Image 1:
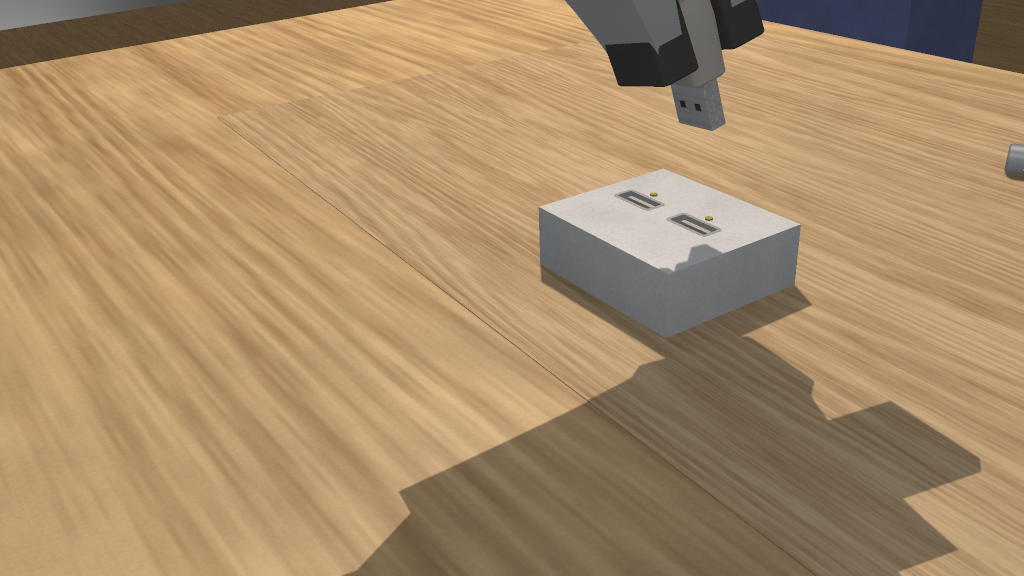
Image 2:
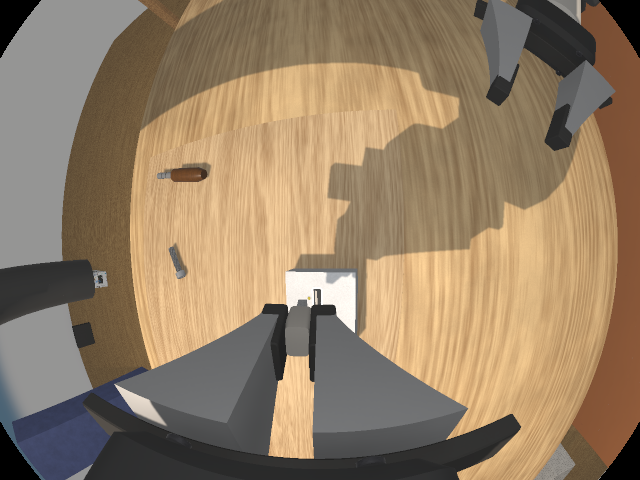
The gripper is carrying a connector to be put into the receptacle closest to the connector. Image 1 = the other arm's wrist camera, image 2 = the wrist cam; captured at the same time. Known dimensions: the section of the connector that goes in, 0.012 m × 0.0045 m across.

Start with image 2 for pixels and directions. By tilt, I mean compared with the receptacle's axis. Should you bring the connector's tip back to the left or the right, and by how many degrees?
The right, 14°
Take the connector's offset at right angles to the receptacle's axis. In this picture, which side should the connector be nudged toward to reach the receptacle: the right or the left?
It should be nudged toward the right.
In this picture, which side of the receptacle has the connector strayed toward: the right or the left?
It has strayed toward the left.
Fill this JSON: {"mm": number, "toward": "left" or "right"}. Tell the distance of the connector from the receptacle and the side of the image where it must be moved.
{"mm": 0.7, "toward": "right"}
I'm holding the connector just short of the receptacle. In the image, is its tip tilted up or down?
Up
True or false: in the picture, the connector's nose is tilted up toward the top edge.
True
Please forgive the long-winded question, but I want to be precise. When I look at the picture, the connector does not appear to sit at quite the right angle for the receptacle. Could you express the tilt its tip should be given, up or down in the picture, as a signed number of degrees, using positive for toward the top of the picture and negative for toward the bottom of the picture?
-5°
